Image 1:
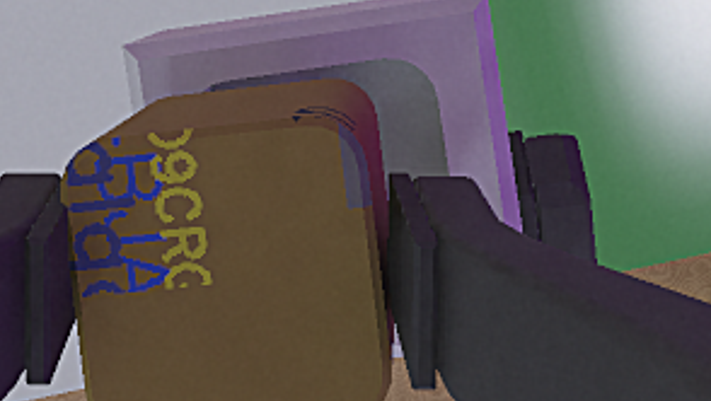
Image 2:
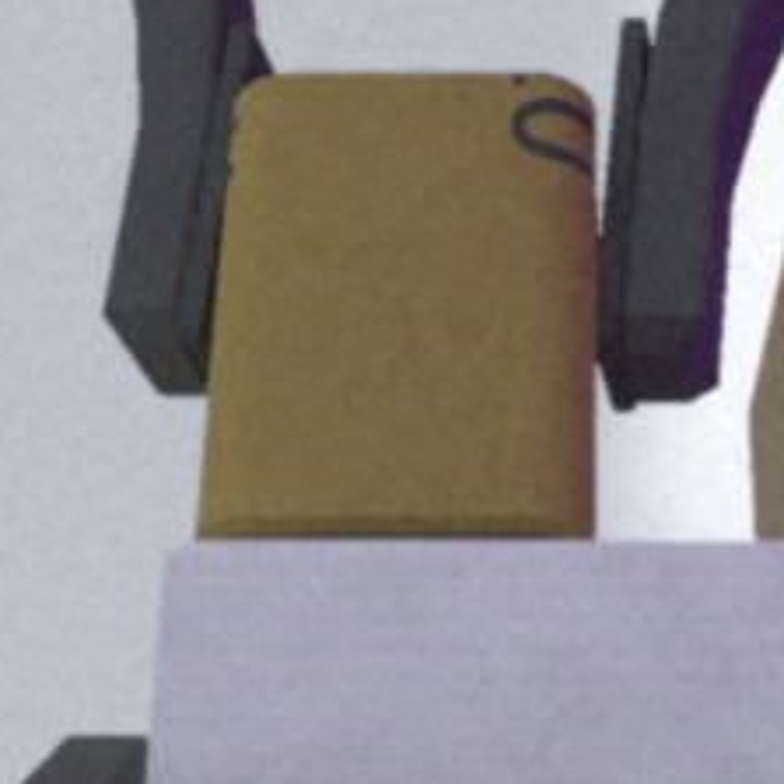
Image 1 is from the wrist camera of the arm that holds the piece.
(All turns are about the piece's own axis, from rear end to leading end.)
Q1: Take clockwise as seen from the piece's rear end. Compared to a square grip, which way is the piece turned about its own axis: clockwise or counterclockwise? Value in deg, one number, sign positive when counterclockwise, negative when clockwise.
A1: 7

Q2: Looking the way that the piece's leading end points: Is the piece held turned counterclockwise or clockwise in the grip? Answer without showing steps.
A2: counterclockwise

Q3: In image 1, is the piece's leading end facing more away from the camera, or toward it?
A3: away

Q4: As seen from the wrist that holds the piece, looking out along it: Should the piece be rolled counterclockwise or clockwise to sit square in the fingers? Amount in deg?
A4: 7° clockwise

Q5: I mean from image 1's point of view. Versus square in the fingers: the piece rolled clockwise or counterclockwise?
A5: counterclockwise

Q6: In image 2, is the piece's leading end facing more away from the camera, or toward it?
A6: toward
